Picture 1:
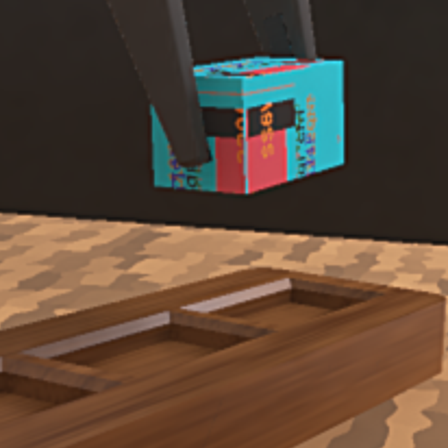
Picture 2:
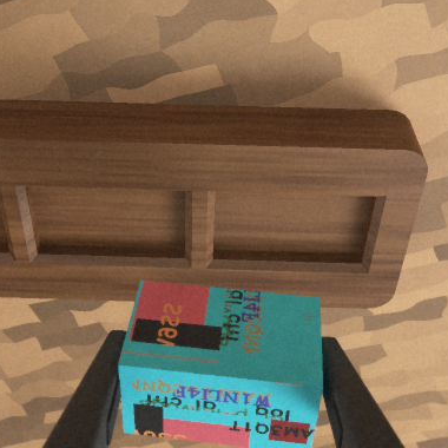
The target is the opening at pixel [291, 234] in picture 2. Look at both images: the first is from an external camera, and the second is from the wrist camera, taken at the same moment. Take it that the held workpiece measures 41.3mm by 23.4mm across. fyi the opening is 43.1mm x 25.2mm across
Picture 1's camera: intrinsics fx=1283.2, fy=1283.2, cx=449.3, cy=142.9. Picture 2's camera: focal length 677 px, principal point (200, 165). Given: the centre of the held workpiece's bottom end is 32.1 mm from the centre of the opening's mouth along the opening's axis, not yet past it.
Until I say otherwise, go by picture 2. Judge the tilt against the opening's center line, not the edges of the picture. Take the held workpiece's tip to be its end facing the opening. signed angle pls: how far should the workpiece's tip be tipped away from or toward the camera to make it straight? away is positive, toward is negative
-2°

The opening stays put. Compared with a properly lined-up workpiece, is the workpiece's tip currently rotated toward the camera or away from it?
The tip is rotated 2° away from the camera.

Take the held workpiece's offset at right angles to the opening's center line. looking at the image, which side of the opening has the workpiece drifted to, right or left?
left

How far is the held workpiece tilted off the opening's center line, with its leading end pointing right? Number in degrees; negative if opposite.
5

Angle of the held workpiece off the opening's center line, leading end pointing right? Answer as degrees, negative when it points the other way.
5

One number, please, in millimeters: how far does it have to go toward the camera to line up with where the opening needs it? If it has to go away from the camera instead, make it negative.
-2 mm

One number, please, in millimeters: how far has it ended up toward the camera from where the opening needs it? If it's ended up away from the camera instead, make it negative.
+2 mm
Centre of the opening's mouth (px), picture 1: (288, 300)
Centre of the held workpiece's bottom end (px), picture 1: (253, 174)
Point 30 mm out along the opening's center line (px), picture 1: (295, 177)
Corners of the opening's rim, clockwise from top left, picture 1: (192, 307), (291, 280), (376, 293), (285, 324)
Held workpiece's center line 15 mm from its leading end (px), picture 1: (251, 108)
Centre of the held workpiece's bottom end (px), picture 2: (227, 323)
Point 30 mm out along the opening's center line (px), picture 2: (301, 319)
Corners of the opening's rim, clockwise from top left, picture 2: (215, 196), (377, 201), (362, 268), (212, 264)
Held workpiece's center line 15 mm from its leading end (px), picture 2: (221, 375)
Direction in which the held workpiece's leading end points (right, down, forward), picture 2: [0.12, -0.57, 0.81]
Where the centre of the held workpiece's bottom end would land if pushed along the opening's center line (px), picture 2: (226, 232)
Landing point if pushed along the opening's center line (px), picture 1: (246, 313)

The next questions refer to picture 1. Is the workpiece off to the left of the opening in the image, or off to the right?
It's off to the left.

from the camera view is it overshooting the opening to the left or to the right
to the left

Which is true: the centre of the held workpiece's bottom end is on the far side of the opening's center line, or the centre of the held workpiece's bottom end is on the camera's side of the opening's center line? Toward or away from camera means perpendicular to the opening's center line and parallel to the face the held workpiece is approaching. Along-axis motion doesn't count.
Camera's side

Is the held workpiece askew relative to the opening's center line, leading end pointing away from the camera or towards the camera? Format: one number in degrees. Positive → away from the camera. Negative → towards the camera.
3

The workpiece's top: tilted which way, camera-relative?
Toward the camera.
